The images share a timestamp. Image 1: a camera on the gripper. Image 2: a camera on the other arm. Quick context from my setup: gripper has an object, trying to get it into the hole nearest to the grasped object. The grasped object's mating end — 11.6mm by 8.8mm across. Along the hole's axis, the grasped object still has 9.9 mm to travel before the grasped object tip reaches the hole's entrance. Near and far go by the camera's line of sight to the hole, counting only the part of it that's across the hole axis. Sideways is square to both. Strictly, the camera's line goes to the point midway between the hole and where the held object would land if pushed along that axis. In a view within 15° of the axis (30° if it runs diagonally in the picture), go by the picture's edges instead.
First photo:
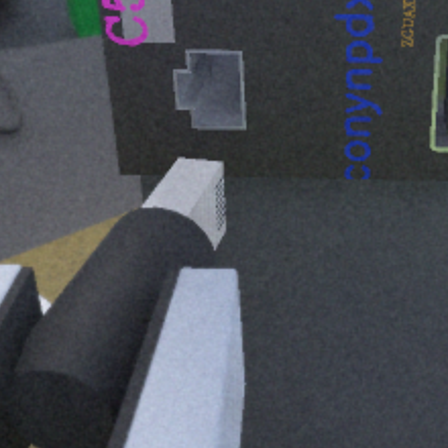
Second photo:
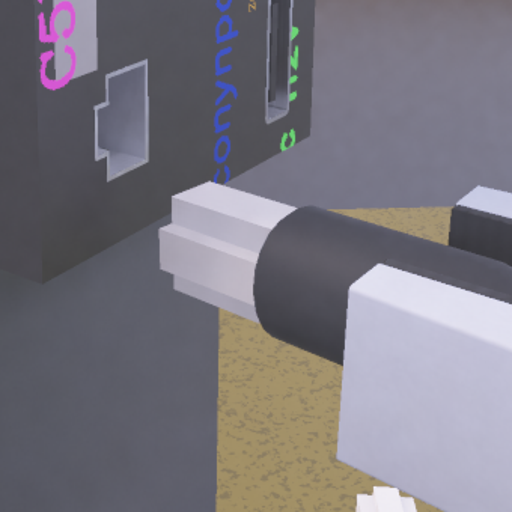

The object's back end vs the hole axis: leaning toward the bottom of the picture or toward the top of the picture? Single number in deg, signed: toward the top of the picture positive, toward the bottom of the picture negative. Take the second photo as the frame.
-2

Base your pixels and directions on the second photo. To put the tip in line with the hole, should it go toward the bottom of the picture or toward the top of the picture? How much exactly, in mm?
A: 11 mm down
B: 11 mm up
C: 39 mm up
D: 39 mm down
B

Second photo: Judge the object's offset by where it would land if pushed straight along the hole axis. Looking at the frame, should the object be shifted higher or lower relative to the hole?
Higher

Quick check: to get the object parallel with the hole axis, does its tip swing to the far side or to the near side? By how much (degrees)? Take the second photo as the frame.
near side, 9°

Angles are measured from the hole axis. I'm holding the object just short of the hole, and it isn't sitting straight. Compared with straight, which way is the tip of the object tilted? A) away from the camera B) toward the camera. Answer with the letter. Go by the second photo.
A

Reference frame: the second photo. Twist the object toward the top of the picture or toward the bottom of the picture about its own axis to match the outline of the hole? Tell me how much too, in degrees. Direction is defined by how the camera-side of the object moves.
0°

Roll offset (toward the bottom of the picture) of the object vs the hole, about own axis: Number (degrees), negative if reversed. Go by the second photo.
0

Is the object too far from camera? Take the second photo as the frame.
Yes

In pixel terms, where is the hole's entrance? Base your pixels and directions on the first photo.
(216, 90)

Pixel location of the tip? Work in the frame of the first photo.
(203, 193)

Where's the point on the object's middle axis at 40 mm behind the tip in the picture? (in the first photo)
(72, 395)

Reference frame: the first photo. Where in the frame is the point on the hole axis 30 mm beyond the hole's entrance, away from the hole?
(172, 203)

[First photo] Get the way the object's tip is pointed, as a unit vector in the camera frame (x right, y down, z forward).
[0.16, -0.37, 0.91]

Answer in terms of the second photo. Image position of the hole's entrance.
(127, 119)

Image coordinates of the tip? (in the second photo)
(190, 234)

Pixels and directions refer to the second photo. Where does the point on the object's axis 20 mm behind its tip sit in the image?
(331, 284)

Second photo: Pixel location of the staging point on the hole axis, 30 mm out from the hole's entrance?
(356, 174)

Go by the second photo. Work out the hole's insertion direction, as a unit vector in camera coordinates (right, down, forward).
[-0.75, -0.16, 0.64]

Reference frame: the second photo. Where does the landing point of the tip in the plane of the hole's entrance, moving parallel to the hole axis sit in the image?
(123, 214)

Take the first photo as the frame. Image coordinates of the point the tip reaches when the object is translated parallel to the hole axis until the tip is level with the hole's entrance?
(215, 158)
